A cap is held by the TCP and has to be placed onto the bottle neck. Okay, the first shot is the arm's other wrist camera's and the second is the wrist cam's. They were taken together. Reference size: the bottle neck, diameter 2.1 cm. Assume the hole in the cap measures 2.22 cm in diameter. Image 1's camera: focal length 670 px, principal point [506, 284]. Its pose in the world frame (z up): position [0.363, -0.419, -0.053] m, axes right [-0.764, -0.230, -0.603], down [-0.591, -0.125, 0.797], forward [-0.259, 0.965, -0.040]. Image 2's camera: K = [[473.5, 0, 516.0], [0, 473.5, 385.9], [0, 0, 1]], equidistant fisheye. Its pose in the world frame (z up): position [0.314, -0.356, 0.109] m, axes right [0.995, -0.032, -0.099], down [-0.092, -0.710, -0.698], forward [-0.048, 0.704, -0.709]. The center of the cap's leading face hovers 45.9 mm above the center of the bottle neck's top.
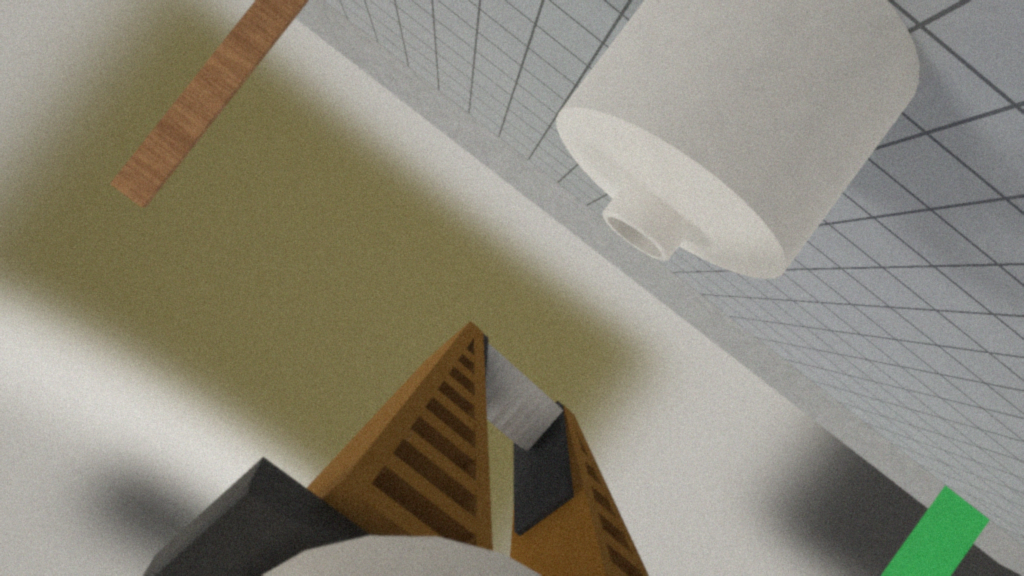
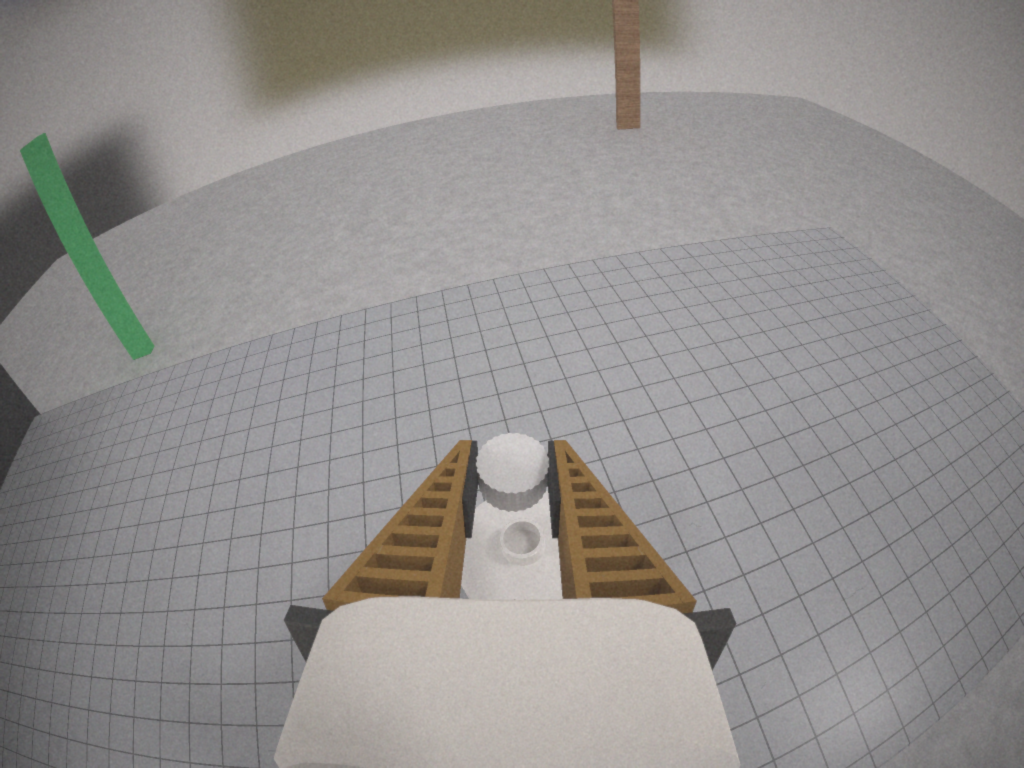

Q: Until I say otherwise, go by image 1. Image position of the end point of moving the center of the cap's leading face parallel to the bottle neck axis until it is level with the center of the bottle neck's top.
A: [629, 234]
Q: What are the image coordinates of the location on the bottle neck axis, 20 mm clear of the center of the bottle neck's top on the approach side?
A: [588, 298]
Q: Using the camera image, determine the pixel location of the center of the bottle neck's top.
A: [634, 237]
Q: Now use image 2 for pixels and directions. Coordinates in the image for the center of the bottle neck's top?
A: [521, 537]
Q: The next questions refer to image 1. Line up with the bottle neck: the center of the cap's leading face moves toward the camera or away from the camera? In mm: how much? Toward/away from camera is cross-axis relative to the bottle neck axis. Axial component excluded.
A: Toward, 1 mm
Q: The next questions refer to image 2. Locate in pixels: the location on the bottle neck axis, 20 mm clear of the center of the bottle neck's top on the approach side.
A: [517, 517]
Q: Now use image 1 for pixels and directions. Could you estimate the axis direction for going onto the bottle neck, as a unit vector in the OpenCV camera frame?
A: [0.60, -0.80, 0.04]
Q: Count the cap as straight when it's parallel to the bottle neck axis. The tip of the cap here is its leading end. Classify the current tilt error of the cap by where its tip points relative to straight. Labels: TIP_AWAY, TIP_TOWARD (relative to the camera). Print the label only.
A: TIP_AWAY
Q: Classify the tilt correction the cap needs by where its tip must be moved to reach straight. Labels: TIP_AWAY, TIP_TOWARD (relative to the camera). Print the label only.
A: TIP_TOWARD
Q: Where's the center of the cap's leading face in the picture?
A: [524, 375]
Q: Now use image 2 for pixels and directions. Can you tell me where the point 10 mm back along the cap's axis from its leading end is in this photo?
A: [512, 467]
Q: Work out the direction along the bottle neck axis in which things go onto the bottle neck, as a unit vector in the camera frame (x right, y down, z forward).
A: [0.10, 0.70, 0.71]
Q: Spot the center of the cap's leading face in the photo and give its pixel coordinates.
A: [513, 481]
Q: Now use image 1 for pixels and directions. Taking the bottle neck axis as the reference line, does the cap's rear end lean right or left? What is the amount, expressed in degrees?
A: Left, 4.4°
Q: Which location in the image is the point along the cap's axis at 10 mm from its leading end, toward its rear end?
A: [498, 404]
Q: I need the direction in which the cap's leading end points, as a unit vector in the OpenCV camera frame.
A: [0.66, -0.74, 0.09]
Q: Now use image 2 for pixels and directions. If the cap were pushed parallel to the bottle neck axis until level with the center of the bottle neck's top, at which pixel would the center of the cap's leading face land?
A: [523, 534]
